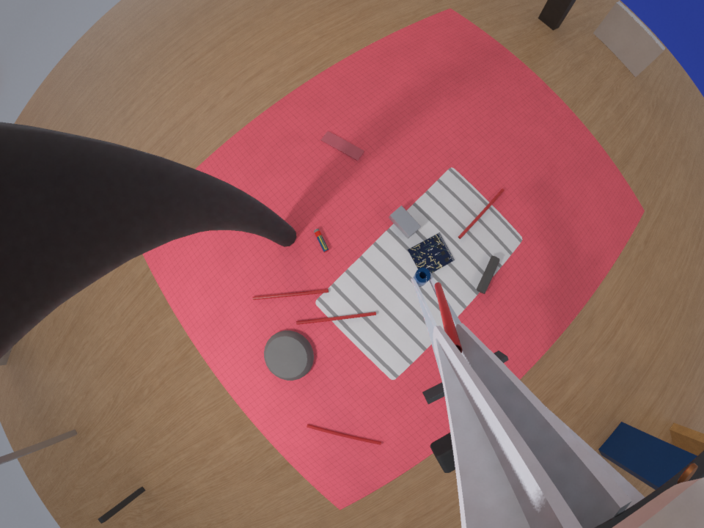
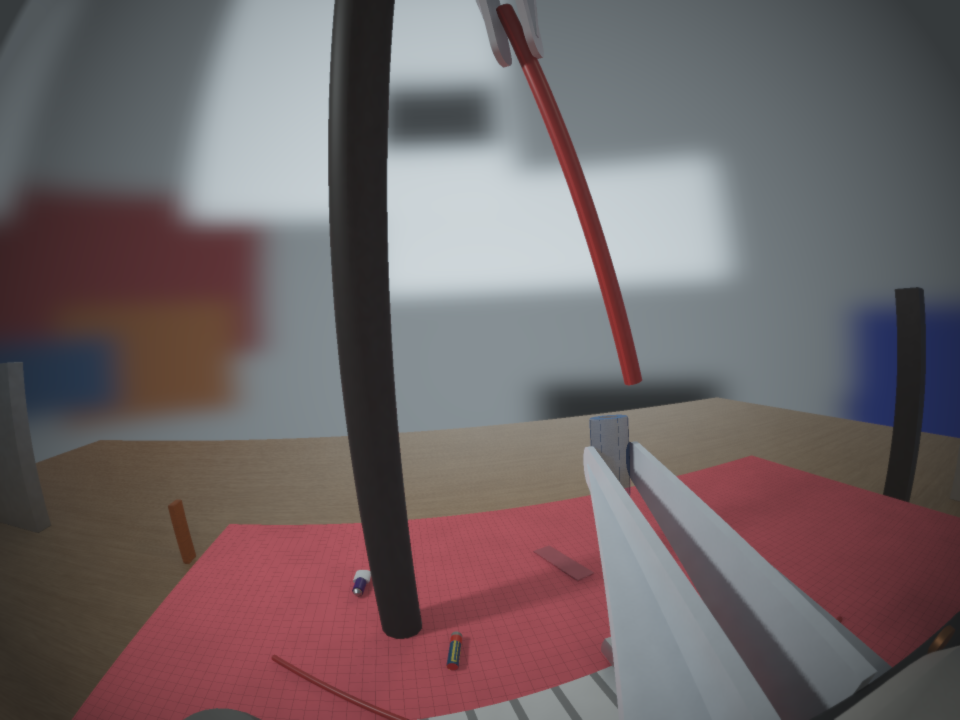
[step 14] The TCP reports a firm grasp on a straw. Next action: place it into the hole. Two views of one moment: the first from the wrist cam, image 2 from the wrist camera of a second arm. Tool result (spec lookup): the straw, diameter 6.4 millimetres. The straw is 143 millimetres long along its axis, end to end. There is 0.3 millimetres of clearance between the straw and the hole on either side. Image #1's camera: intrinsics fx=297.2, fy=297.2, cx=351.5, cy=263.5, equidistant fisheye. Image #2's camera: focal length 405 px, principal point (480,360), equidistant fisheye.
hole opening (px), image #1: (423,275)
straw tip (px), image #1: (437,285)
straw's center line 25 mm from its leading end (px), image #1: (439,291)
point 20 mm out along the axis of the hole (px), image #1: (425,271)
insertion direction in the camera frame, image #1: [0.12, 0.19, 0.97]
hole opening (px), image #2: (608,416)
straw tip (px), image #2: (633,381)
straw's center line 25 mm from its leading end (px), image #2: (616,311)
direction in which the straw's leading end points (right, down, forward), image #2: [0.31, 0.94, 0.17]
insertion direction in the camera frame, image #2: [0.07, 1.00, -0.06]
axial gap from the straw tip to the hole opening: 13 mm
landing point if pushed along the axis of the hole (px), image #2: (635,419)
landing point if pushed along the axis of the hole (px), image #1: (435,287)
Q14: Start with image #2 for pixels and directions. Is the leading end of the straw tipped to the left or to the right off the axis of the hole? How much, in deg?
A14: 9° right
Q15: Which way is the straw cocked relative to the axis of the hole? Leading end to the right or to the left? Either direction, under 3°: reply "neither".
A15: right
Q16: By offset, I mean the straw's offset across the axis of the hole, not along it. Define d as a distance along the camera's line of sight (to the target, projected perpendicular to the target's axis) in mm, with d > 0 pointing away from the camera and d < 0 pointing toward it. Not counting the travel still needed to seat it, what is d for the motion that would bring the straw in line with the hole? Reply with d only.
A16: 14
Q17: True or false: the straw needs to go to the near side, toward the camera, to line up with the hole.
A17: False
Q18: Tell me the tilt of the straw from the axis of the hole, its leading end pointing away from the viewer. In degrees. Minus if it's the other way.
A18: 17
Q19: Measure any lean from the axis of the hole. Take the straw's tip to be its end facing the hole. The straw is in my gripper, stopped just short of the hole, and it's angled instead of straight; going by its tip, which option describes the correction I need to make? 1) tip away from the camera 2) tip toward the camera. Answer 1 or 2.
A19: 2
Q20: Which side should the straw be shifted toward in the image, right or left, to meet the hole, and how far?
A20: Left, 10 mm
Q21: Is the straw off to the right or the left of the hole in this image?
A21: The right
